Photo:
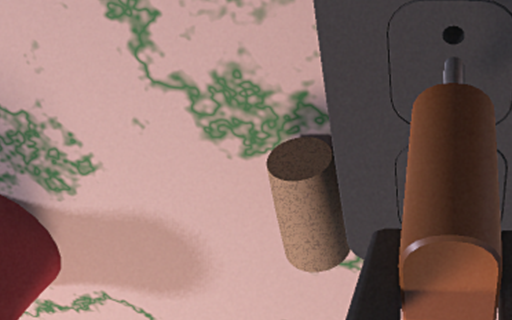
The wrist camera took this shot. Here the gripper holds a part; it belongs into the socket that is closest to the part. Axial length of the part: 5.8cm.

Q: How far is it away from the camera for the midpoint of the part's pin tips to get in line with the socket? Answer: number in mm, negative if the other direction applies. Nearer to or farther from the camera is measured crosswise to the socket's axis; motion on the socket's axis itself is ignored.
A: 0.0

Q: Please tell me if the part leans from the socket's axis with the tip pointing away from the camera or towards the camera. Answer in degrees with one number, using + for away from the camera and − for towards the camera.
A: 0

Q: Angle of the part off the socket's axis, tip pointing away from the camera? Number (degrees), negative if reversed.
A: 0
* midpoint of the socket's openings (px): (452, 68)
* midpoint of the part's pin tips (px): (453, 97)
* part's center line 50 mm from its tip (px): (450, 264)
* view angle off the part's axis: 36°

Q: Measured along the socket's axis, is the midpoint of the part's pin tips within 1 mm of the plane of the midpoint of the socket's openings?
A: no
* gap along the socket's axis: 12.4 mm
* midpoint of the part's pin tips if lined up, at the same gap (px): (452, 97)
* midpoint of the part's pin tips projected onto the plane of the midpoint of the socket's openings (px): (454, 68)
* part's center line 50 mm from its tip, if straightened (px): (450, 264)
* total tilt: 0°
